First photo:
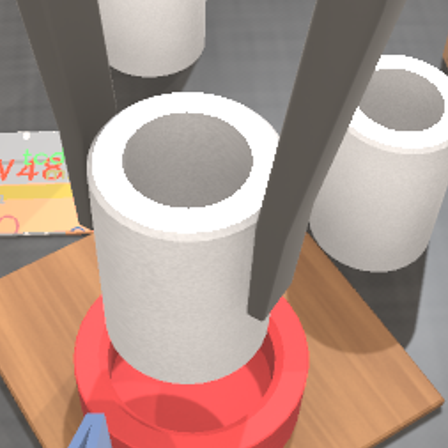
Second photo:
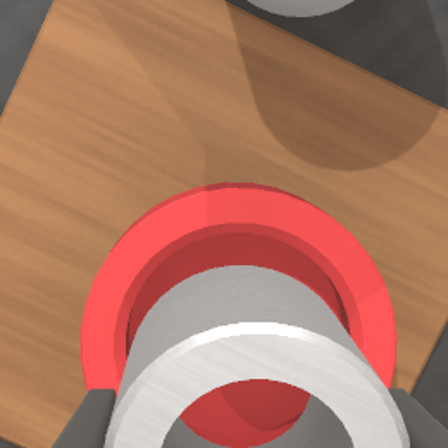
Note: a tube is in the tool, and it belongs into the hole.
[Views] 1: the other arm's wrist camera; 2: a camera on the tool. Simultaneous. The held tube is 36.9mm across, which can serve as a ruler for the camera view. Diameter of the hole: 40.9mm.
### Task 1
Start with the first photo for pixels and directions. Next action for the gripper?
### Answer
It's lined up and straight, so slide it straight in.
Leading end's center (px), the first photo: (187,312)
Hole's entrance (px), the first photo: (191,352)
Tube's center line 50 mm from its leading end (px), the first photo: (187,163)
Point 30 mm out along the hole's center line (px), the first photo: (192,281)
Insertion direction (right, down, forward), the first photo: [-0.02, 0.48, 0.87]
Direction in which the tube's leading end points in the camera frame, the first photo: [-0.02, 0.49, 0.87]
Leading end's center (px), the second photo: (240,377)
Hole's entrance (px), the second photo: (238,346)
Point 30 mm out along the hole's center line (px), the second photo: (246,387)
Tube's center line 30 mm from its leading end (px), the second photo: (248,428)
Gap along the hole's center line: 19 mm
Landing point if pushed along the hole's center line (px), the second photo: (235,352)
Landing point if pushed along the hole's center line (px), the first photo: (187,355)
